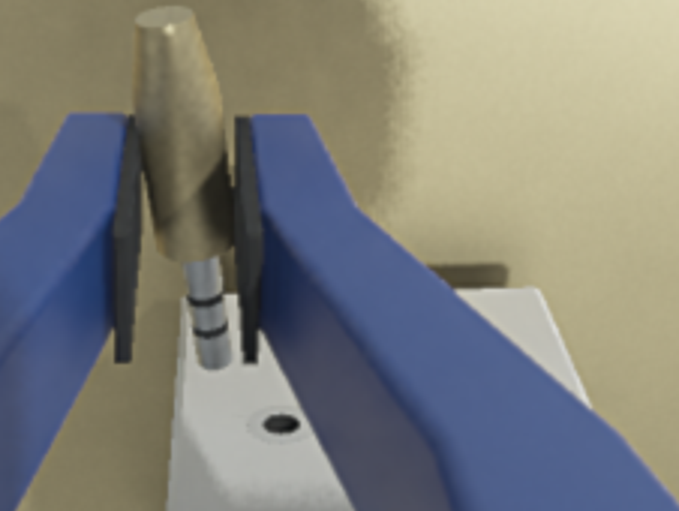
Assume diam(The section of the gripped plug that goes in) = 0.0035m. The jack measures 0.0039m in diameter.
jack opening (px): (281, 424)
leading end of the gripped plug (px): (215, 363)
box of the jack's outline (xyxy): [262, 414, 300, 435]
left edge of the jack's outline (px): (262, 424)
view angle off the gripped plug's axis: 55°
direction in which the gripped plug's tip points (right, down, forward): [0.12, 0.92, 0.36]
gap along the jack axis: 8.6 mm
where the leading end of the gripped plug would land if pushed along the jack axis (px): (217, 436)
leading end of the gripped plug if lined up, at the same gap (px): (282, 352)
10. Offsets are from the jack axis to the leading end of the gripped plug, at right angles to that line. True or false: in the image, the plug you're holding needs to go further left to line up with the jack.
False
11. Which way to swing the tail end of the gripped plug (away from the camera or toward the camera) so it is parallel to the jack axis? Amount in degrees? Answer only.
4° away
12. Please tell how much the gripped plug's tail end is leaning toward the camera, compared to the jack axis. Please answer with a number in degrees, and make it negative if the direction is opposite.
4
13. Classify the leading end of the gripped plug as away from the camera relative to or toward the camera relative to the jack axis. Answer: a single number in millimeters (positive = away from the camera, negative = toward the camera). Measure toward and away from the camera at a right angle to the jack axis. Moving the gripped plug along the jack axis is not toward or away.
-2.0
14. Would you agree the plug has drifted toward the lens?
Yes
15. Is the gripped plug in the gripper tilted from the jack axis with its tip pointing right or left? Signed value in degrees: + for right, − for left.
6
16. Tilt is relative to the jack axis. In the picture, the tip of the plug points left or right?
right
